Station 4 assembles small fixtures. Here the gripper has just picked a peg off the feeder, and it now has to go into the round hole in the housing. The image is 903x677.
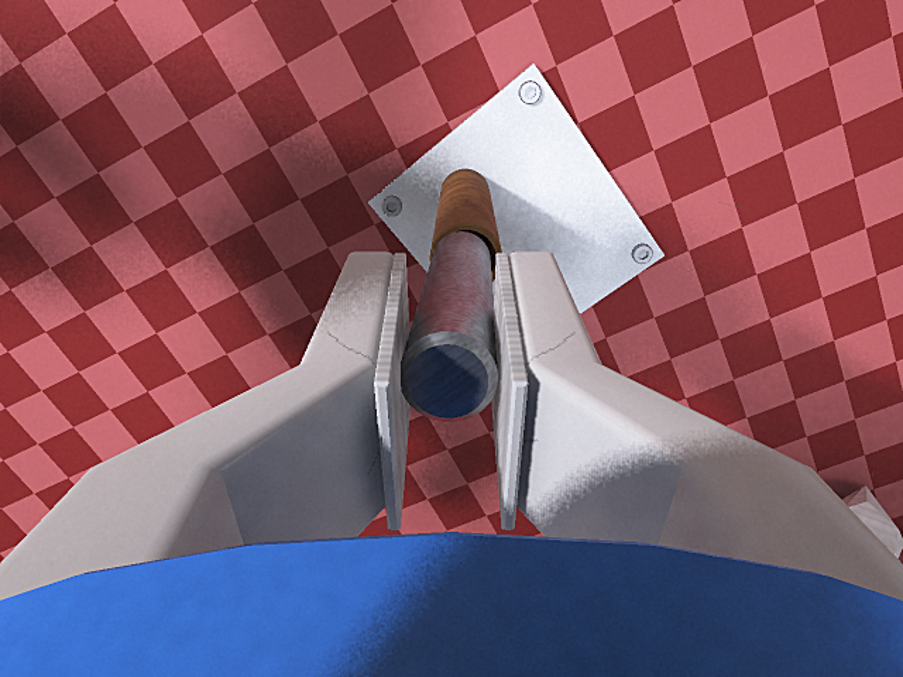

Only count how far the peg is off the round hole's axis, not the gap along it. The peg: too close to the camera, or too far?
Too close
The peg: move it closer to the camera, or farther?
Farther
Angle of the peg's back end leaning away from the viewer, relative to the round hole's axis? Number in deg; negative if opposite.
-3
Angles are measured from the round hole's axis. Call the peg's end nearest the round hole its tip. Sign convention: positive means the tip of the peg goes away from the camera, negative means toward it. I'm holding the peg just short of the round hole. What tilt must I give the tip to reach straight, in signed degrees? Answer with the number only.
-3
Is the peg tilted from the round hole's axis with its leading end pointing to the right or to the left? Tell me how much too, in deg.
1 degree right
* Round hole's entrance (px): x=466, y=259
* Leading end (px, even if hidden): x=461, y=259
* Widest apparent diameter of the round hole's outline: 60 px
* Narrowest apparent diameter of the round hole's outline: 58 px
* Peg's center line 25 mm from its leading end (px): x=457, y=294
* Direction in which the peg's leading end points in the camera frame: [0.04, -0.37, 0.93]
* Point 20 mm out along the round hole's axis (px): x=466, y=291
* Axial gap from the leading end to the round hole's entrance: 1.9 mm
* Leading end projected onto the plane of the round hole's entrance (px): x=461, y=256
